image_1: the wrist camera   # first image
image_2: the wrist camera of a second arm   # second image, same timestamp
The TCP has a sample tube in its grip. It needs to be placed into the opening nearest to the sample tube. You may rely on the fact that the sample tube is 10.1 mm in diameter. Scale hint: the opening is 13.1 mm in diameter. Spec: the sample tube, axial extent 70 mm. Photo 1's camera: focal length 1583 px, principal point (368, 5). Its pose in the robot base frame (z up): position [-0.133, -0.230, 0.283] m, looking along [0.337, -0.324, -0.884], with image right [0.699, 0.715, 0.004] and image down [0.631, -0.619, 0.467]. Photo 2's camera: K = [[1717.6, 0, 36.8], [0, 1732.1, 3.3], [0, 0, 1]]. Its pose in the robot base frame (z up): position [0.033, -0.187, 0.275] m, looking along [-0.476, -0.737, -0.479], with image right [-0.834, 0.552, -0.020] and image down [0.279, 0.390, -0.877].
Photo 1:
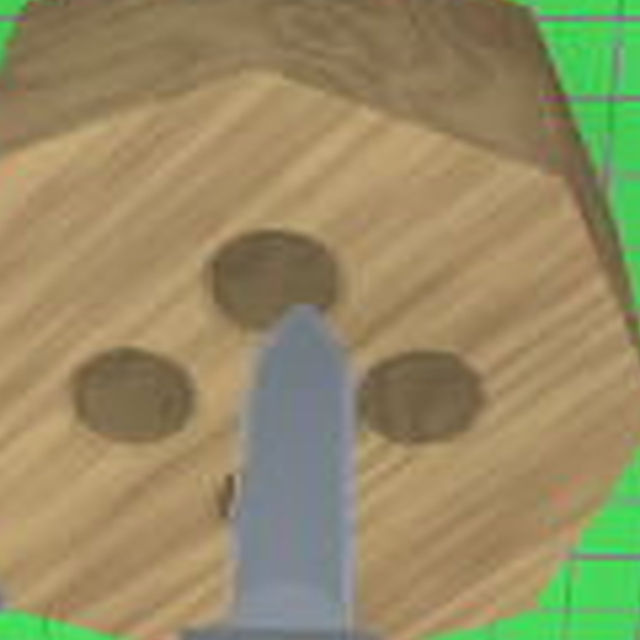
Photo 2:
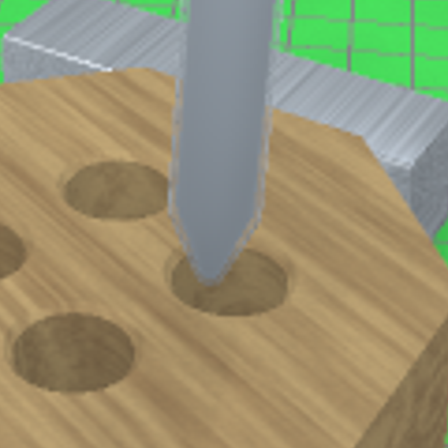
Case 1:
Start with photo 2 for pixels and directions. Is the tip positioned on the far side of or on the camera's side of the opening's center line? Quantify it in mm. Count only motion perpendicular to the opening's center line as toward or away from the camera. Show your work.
Photo 2: tip at (208, 278), opening at (229, 273)
Photo 1: tip at (302, 313), opening at (274, 289)
Let g be the gap along the axis, d the offset away from photo 2's camera, and s the offset to the right in photo 2
s ≈ -2.3 mm
In photo 2 it looks -0.7 mm out along the axis: 0.79 g + 0.61 d = -0.7
In photo 1 it looks 3.0 mm across the axis (right is positive): -0.99 d - 0.16 s = 3.0
Solving: g = 1.2 mm, d = -2.7 mm
Answer: Camera's side, 2.7 mm

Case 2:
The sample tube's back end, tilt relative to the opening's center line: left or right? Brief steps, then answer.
Tip at (208, 278)
30 mm back along its center line: (228, 42)
If it were straight, that would be at (217, 41)
The difference has a component of 11.7 px right
At about 9.85 px/mm, that's 11.7 / 9.85 = 1.2 mm
Its back end leans asin(1.2 / 30) = 2° that way, so its tip points left
Answer: Right

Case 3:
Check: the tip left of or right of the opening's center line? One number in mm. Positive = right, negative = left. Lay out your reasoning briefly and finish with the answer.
Tip at (208, 278), opening at (229, 273)
Gap along the axis ≈ 1.2 mm
Pushed straight in, it lands at (208, 287)
Its miss has a component of 20.8 px left
Scale that way ≈ 9.03 px/mm
Offset = 20.8 / 9.03 = 2.3 mm
Answer: -2.3

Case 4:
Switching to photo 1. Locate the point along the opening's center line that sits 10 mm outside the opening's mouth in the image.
(269, 355)

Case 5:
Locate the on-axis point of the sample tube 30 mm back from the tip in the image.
(291, 533)

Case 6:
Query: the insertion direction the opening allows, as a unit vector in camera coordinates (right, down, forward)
[0.00, -0.47, 0.88]

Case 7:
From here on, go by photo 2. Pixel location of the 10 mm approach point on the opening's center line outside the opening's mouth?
(233, 199)

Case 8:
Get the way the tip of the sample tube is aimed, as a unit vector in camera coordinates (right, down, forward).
[-0.02, 0.87, 0.49]

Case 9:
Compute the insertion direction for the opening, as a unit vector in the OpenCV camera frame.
[0.02, 0.88, 0.48]

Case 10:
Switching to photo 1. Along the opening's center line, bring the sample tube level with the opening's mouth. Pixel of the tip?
(302, 306)

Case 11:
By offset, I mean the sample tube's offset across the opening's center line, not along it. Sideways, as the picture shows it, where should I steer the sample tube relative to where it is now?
Further left

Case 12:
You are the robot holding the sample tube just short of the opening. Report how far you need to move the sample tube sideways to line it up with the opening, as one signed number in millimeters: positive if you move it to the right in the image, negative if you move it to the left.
-2.9 mm
